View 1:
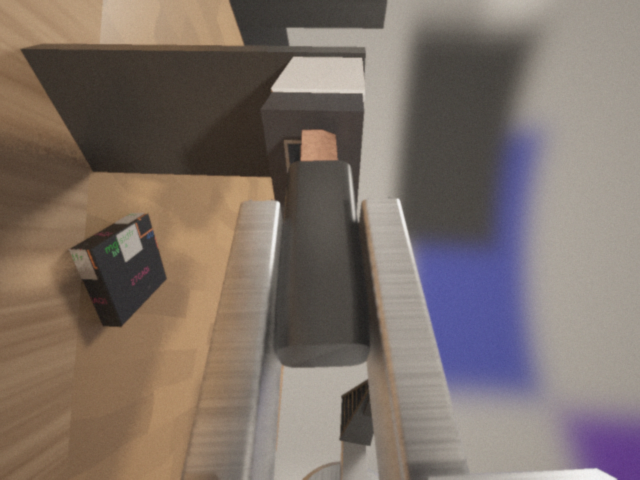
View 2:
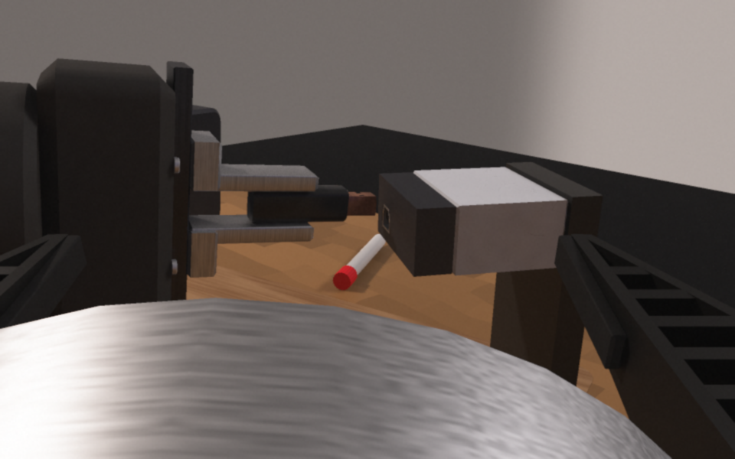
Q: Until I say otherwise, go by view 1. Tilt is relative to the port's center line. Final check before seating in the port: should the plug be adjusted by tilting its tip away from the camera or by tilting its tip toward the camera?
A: It should be adjusted by tilting its tip 8° away from the camera.
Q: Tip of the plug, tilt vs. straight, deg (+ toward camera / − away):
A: 8°
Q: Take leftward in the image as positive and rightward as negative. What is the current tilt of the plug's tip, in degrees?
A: 8°
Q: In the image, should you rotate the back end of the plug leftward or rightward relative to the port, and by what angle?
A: Leftward, 8°
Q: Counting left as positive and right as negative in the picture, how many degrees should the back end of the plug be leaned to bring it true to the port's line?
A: 8°
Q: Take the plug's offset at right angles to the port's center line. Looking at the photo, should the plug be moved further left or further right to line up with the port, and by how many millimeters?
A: Further left, 2.9 mm
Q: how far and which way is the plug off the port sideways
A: 2.9 mm right
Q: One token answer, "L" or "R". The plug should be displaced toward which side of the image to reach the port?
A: L
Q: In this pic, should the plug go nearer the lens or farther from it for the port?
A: Farther
